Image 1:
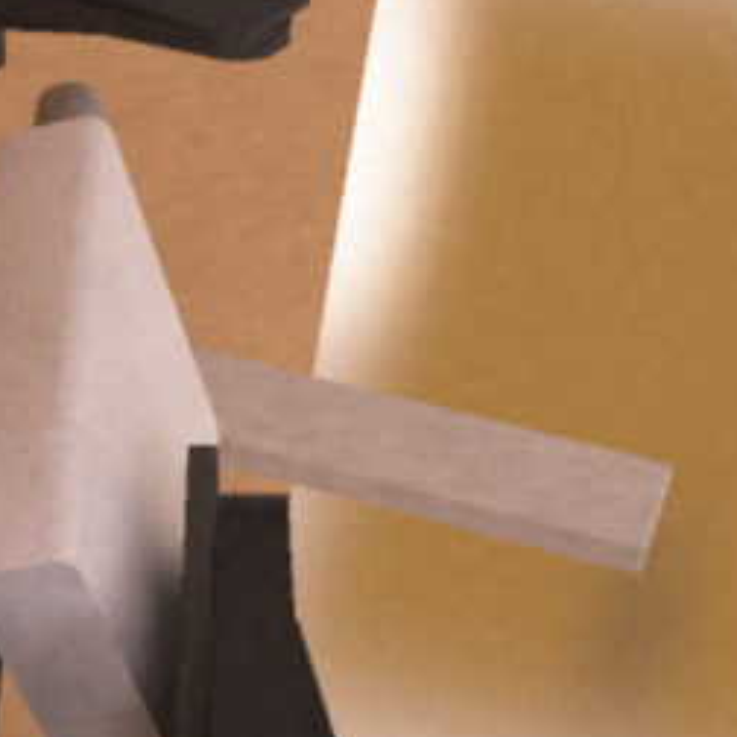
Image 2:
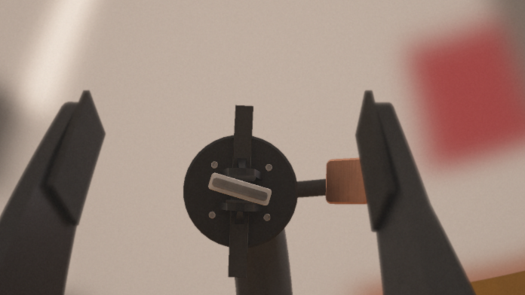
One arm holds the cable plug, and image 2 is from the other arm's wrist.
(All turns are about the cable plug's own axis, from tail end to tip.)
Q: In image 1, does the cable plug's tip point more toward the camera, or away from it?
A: away
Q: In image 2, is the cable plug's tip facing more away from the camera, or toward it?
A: toward
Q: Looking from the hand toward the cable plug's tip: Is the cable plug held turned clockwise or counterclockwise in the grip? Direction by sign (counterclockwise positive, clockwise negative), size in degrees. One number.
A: 14.1
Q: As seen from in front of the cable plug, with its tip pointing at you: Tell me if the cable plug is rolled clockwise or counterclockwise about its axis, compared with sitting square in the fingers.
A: clockwise
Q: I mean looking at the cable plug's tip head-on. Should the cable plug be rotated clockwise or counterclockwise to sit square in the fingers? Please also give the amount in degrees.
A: counterclockwise, 14.1°
